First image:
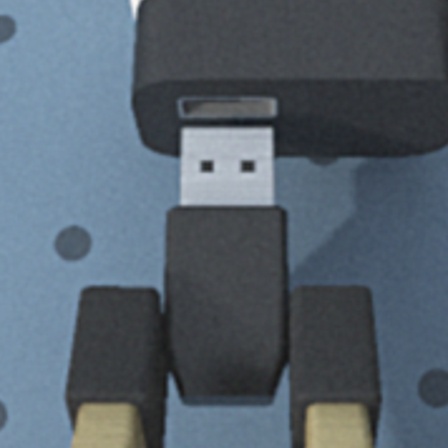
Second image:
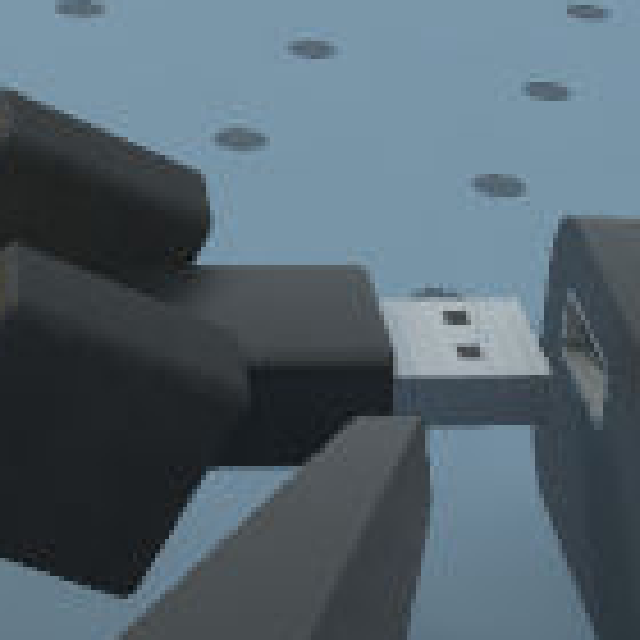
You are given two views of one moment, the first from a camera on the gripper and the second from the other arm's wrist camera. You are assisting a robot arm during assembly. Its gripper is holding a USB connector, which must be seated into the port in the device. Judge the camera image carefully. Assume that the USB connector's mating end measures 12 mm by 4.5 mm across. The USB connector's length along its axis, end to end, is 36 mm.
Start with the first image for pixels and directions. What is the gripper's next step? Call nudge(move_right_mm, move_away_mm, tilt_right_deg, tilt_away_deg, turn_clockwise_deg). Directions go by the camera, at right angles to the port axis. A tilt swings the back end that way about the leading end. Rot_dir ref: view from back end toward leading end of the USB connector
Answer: nudge(-0.1, 0.0, 0, 0, 0)
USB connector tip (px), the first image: [228, 134]
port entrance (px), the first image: [228, 108]
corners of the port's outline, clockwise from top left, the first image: [180, 99], [274, 99], [274, 115], [183, 116]
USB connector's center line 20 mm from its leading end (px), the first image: [227, 276]
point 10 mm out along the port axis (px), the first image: [227, 175]
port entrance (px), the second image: [584, 358]
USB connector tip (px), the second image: [534, 360]
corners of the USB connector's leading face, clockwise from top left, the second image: [521, 296], [554, 373], [548, 426], [515, 347]
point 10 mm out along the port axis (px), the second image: [455, 360]
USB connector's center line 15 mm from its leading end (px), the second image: [336, 363]
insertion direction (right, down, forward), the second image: [0.95, -0.01, 0.30]
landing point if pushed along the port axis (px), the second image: [584, 359]
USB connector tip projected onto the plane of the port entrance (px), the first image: [228, 108]
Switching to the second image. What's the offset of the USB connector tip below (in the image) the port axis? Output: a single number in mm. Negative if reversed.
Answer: 0.0
